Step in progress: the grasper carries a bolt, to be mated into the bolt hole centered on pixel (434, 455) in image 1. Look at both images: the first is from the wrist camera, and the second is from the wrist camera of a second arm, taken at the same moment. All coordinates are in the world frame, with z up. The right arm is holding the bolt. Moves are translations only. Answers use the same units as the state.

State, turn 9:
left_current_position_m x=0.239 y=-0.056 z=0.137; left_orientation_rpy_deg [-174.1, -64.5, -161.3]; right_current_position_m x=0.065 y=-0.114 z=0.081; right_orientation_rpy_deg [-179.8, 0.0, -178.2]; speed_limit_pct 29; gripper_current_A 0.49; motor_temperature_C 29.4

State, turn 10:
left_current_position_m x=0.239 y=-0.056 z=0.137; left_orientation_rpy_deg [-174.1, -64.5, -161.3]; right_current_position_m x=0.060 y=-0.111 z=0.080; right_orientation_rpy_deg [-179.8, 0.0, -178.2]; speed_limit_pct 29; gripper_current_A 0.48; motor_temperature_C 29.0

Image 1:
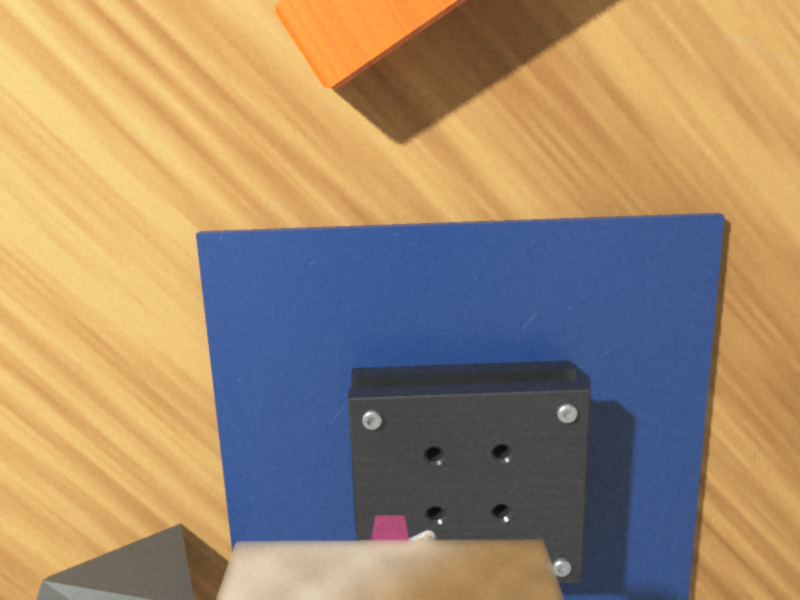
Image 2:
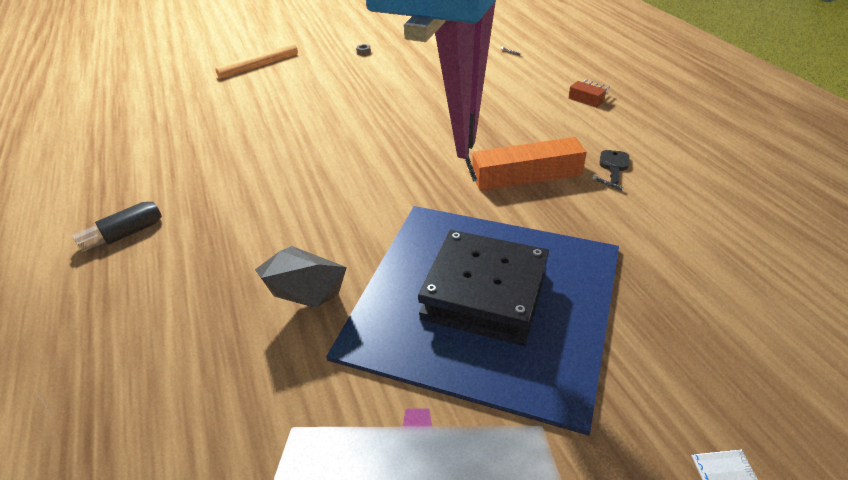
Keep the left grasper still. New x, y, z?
x=0.239 y=-0.056 z=0.137
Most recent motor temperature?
29.0 C
